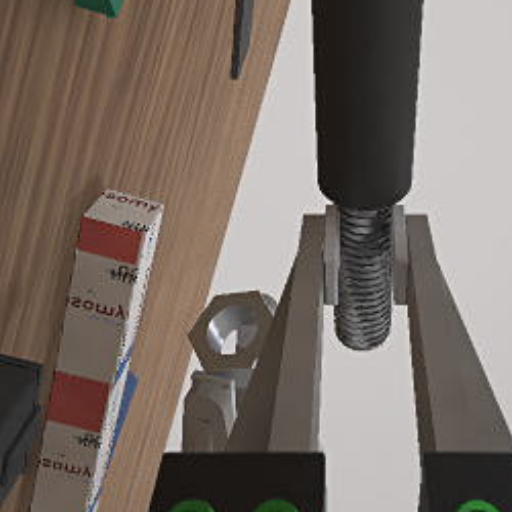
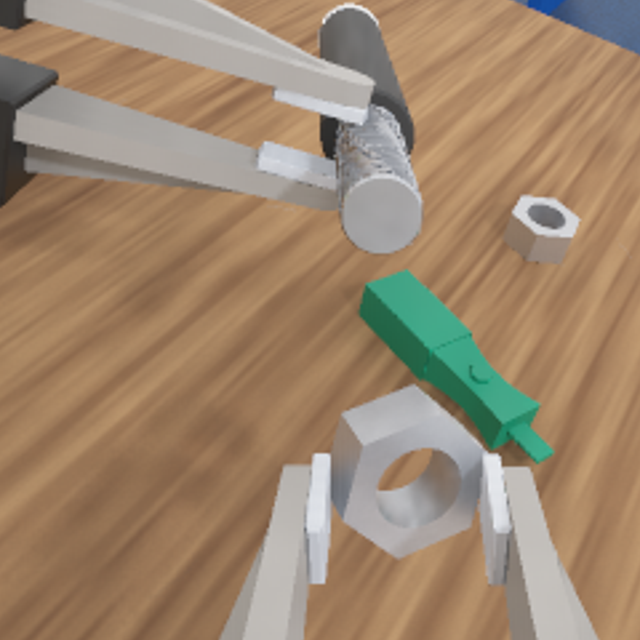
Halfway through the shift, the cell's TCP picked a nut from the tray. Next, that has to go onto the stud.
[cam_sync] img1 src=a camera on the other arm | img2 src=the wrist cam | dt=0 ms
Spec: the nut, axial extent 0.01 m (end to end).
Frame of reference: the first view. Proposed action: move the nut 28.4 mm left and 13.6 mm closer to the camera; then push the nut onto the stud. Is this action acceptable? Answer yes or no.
No. That move goes the wrong way. Tilt the nut's tail end 12.0 degrees left and 11.6 degrees closer to the camera, pivoting on its leading end. Shift the nut 28.4 mm right and 13.6 mm closer to the camera. Then push it straight on.
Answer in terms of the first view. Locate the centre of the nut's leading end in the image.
(232,329)
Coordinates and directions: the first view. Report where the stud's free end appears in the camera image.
(362,329)
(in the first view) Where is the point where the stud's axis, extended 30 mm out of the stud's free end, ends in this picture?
(361,415)
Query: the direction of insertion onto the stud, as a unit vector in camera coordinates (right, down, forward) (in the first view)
[0.00, -0.83, -0.55]
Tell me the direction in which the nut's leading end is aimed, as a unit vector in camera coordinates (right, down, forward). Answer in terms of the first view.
[-0.18, -0.68, -0.71]
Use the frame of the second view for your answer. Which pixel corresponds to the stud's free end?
(382,216)
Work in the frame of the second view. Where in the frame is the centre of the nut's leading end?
(393,453)
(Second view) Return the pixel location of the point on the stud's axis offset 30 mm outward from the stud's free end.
(399,315)
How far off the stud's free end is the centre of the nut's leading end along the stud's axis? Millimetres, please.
11.7 mm
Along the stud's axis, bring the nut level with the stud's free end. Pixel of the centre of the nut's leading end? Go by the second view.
(387,409)
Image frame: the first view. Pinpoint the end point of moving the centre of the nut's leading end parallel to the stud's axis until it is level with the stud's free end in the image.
(227,293)
